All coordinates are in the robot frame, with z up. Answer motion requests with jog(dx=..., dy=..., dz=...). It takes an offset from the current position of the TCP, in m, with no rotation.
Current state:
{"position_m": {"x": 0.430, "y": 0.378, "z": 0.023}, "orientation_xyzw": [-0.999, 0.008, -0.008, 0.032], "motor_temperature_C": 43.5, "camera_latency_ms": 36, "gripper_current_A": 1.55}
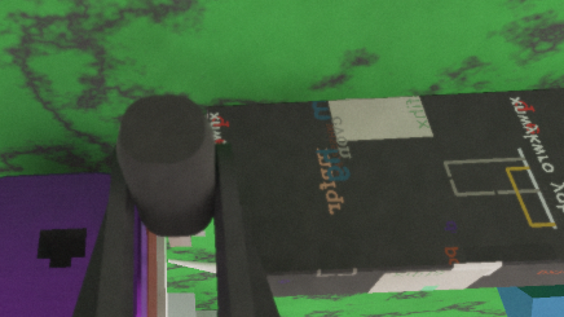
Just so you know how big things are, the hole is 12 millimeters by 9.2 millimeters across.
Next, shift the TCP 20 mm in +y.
jog(dx=0.000, dy=0.020, dz=0.000)

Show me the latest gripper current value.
1.55 A
